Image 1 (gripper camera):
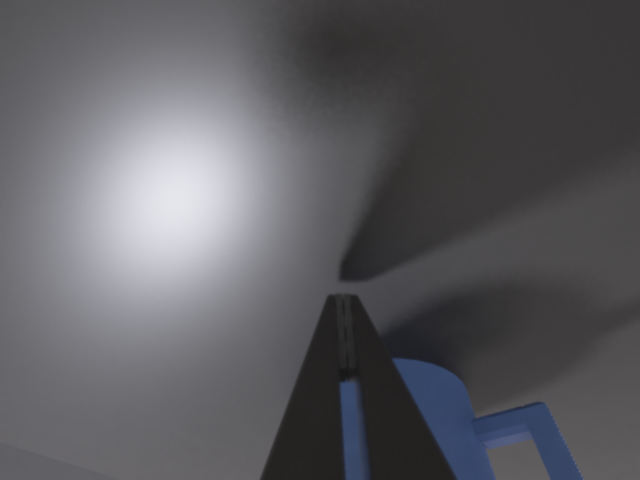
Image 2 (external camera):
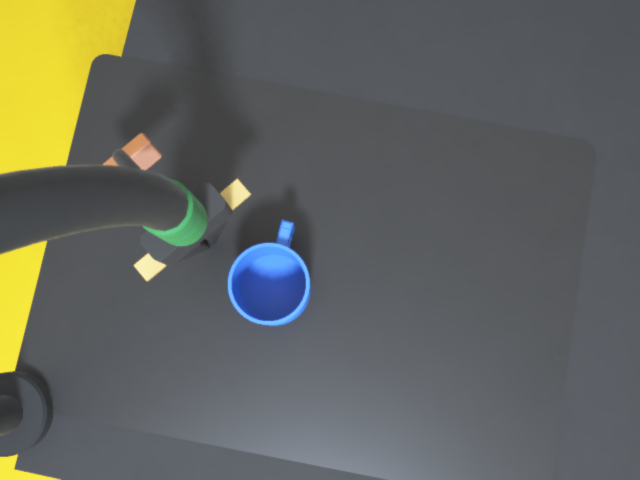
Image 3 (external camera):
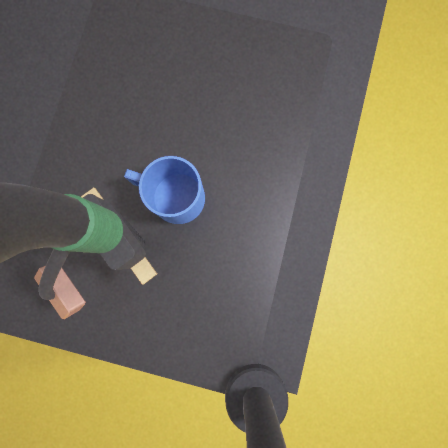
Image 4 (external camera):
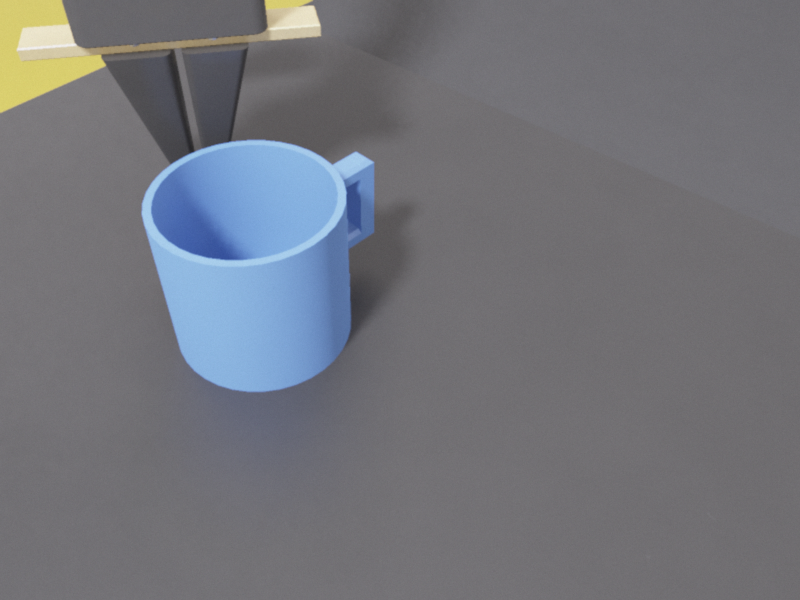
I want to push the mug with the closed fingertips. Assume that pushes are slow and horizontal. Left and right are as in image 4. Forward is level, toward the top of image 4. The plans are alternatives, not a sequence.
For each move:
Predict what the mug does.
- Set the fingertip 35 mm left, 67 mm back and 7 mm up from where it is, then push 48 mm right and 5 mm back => It slides along with almost no turn.
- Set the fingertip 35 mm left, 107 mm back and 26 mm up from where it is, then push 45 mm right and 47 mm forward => It slides, and turns clockwise by about 25° (seen from above).
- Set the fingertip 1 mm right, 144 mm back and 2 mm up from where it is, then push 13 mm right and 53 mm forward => It slides, and turns clockwise by about 15° (seen from above).
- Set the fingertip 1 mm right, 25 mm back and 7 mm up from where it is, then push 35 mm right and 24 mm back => It slides, and turns clockwise by about 20° (seen from above).
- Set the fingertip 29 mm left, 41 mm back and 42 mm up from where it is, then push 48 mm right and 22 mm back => It slides along with almost no turn.
